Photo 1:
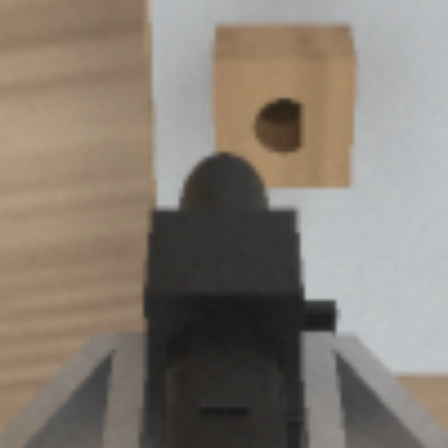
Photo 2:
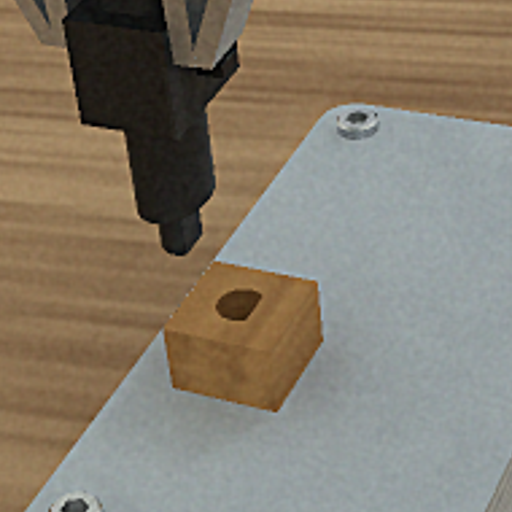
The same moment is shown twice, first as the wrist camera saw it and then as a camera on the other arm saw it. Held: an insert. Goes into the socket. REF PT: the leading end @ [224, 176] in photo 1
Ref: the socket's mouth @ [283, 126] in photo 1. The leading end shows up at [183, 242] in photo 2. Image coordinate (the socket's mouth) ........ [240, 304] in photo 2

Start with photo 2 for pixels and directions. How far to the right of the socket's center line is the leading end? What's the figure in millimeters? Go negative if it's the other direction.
-4.9
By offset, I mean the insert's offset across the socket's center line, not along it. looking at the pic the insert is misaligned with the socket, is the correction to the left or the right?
to the right
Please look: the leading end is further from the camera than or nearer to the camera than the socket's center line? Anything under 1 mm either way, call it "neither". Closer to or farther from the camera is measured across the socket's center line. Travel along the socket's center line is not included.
Further
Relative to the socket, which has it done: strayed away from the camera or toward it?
away
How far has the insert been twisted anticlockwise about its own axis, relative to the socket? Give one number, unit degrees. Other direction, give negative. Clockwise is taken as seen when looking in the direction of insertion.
0
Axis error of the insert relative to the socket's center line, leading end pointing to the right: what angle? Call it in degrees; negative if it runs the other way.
0
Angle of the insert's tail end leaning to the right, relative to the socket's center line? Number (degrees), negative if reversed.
0
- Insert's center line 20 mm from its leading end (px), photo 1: [224, 311]
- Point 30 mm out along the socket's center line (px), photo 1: [299, 321]
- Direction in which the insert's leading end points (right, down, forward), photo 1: [0.00, -0.55, 0.83]
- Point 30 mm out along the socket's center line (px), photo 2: [207, 46]
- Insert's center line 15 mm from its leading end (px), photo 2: [164, 115]
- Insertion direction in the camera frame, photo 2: [0.12, 0.78, 0.62]
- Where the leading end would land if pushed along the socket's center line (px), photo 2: [192, 300]
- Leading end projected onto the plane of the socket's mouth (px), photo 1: [224, 136]
